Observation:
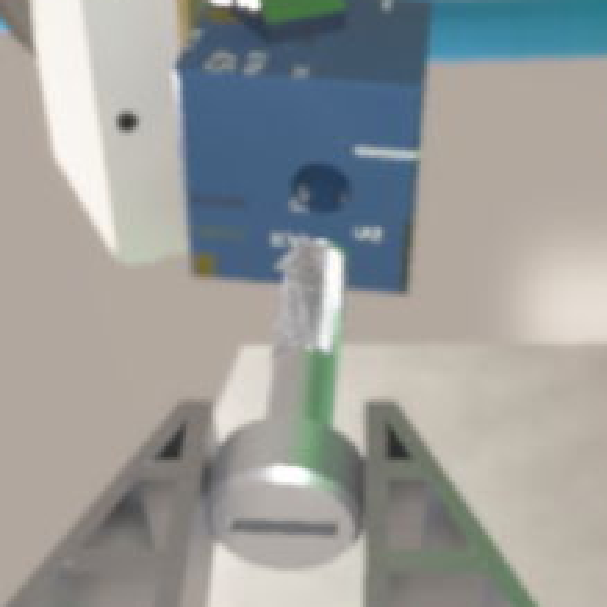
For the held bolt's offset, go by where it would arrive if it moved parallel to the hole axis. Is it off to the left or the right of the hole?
right

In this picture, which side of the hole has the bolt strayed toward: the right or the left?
It has strayed toward the right.

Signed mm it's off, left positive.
-2.2 mm

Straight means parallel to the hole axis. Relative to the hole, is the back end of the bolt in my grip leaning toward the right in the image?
Yes

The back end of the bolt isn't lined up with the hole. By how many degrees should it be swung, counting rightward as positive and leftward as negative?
-3°
